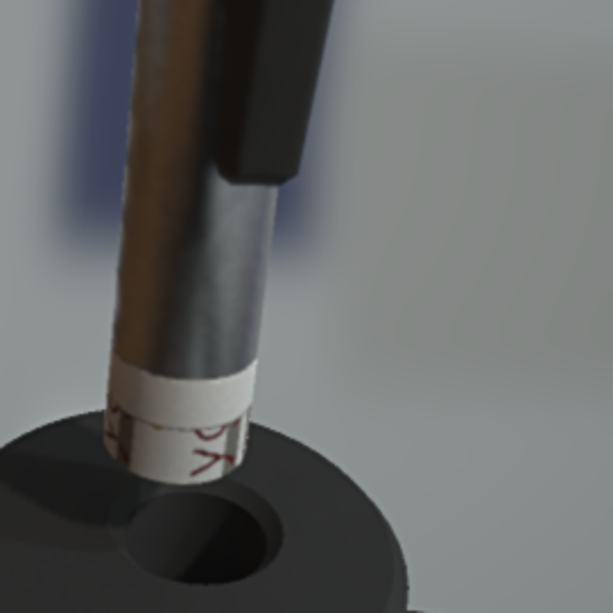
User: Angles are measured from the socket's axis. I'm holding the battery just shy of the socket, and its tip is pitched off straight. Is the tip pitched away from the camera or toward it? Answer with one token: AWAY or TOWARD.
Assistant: AWAY

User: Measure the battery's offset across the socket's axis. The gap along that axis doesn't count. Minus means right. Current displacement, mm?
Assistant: 3.6 mm
